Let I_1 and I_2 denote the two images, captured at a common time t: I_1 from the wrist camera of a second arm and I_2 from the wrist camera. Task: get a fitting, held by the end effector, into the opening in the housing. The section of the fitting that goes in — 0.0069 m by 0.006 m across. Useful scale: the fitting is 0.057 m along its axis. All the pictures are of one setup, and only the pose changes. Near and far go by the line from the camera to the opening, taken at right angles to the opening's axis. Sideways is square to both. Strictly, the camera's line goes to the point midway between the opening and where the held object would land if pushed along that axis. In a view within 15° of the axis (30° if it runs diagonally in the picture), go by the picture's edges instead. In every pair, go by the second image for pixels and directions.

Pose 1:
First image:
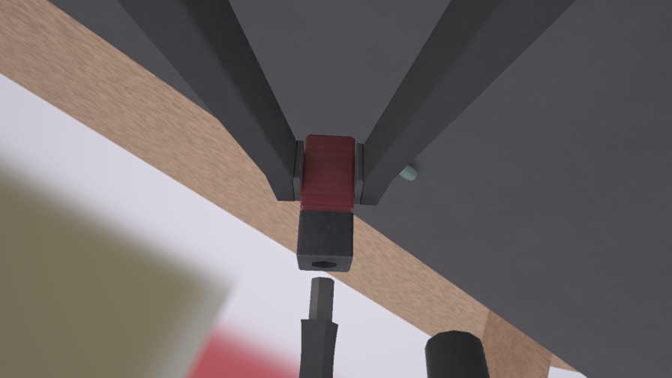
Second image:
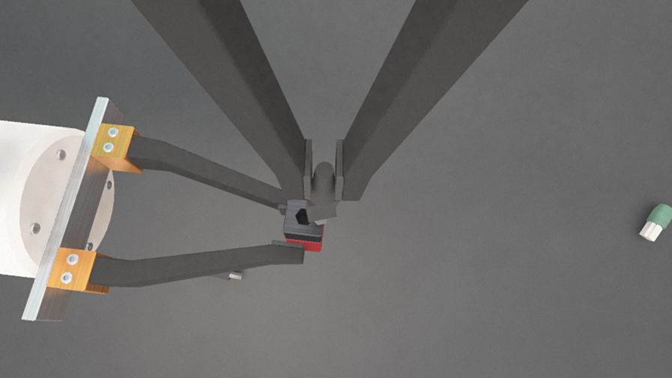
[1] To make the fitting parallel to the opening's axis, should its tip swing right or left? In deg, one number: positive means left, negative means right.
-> -1

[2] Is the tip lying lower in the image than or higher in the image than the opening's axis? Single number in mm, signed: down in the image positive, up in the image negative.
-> 0.9

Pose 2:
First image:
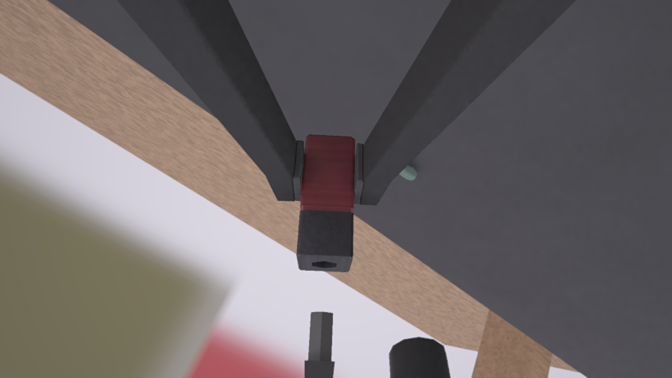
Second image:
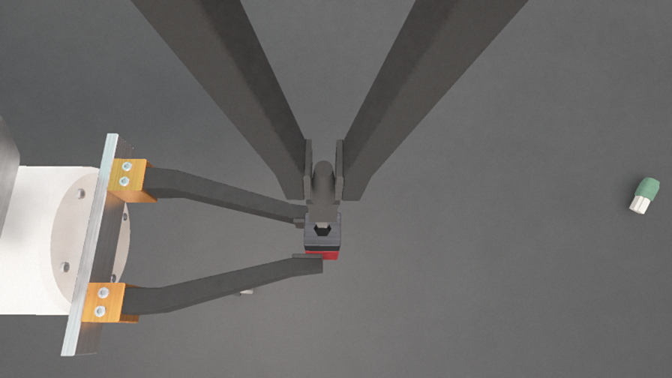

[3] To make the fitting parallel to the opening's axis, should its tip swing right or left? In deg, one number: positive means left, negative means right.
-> 0

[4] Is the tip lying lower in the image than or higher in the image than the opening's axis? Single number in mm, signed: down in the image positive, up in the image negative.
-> 0.0

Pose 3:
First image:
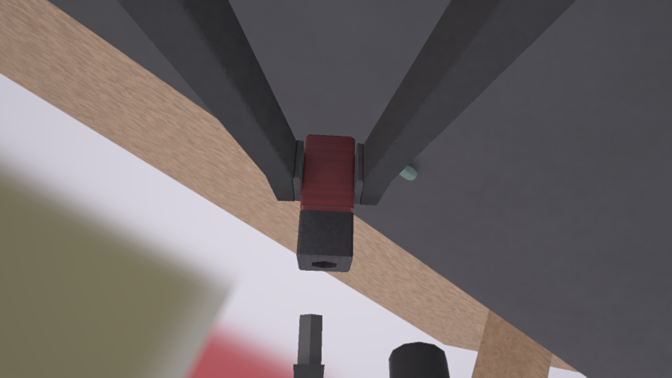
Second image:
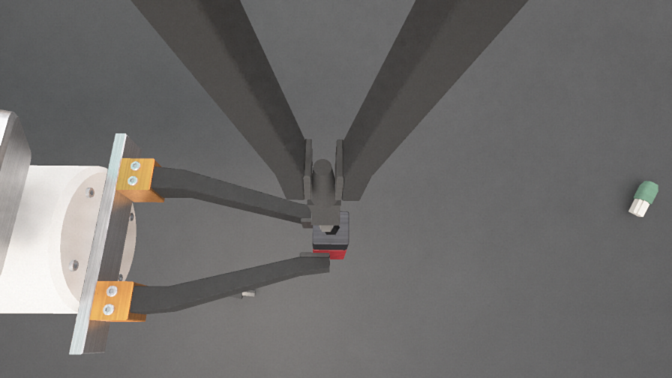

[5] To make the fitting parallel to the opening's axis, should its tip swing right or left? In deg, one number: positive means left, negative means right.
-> 2

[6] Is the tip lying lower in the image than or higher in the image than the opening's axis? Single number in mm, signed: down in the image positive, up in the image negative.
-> 2.8

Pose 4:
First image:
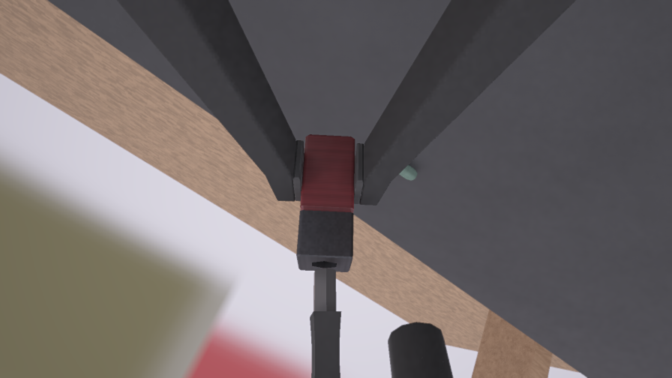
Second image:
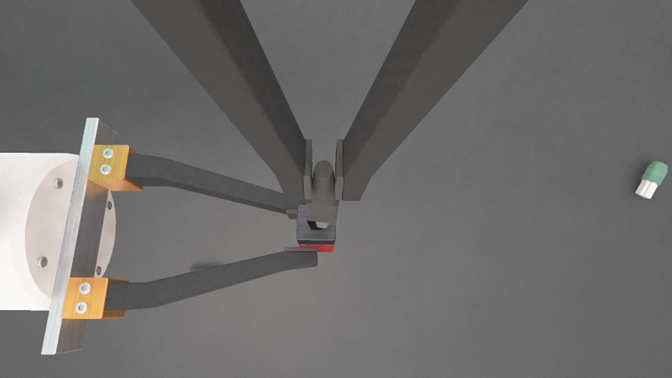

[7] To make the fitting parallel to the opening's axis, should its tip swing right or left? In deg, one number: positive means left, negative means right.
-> 0

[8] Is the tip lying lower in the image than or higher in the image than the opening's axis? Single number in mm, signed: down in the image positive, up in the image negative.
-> -0.2

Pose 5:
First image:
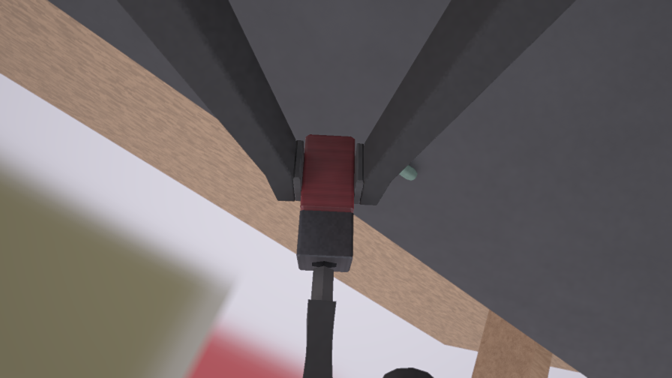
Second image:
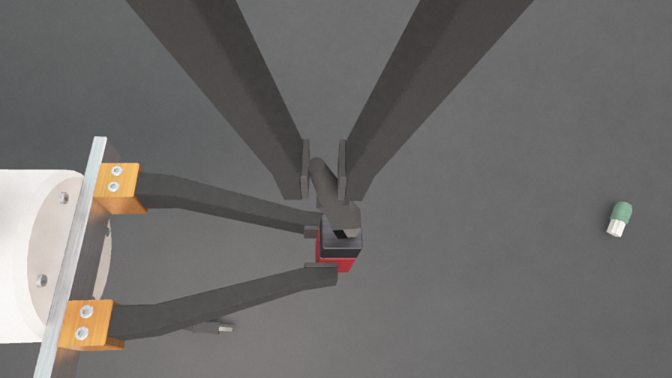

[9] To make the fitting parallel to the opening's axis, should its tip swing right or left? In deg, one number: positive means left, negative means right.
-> 17
